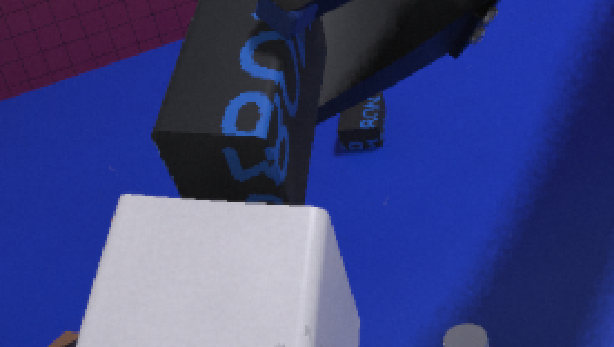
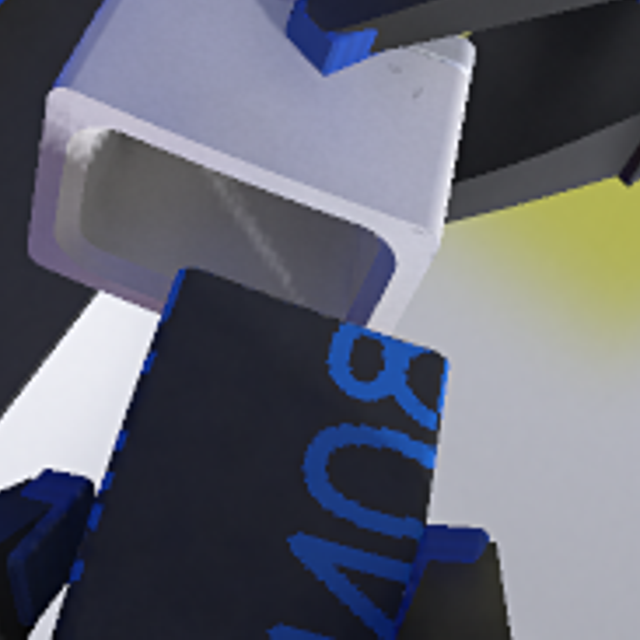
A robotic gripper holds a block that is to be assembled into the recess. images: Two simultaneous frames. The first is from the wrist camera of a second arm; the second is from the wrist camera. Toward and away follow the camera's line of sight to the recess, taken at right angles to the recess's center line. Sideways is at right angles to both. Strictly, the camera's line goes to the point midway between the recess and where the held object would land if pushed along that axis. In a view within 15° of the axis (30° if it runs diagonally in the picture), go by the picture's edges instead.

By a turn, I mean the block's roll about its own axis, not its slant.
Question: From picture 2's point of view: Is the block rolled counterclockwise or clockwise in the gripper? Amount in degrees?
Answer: clockwise, 24 degrees
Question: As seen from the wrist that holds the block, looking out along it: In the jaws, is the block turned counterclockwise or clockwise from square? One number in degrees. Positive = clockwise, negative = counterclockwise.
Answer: 24
